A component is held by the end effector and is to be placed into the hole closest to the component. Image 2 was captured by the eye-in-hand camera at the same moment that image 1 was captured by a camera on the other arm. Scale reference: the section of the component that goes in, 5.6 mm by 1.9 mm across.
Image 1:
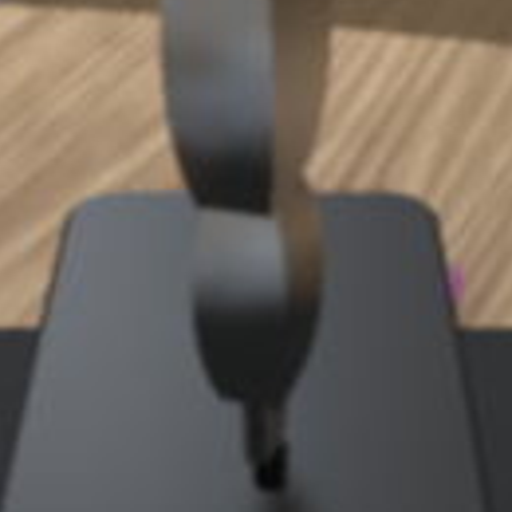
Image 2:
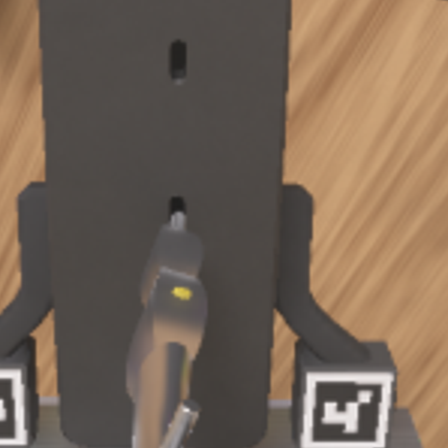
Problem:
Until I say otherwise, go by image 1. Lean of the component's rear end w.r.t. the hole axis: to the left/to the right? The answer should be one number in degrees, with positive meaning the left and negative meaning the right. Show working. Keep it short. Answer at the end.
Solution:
Leading end at x=265, y=442
30 mm back along its center line: x=250, y=57
If it were straight, that would be at x=263, y=57
The difference has a component of 12.9 px to the left
At about 16.58 px/mm, that's 12.9 / 16.58 = 0.8 mm
Its rear end leans asin(0.8 / 30) = 2° that way, so its leading end points to the right
Answer: 2
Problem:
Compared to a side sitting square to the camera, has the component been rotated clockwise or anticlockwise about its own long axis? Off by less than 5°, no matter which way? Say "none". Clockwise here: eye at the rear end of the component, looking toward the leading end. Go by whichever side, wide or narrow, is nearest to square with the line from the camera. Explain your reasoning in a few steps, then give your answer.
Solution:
Across its leading end, its midline runs from x=253, y=440 to x=278, y=445
Square to the camera, that would run from x=252, y=443 to x=278, y=442
So it's rolled about 21° clockwise
Answer: Clockwise
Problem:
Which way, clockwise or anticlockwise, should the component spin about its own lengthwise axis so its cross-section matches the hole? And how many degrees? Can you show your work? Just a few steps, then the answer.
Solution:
Across its leading end, its midline runs from x=253, y=440 to x=278, y=445
Matched to the hole, that would run from x=252, y=443 to x=278, y=442
So it's rolled about 19° clockwise
Answer: Anticlockwise, 19°
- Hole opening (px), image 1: x=270, y=463
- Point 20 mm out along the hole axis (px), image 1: x=270, y=229
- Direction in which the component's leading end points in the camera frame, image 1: [0.03, 0.79, 0.61]
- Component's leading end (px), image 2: x=174, y=227
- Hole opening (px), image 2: x=176, y=215
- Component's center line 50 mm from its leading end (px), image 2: x=159, y=425
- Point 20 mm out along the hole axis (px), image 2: x=176, y=277
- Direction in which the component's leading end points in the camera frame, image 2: [0.04, -0.51, 0.86]
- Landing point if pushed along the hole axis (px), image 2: x=174, y=220
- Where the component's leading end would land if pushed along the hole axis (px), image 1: x=265, y=470
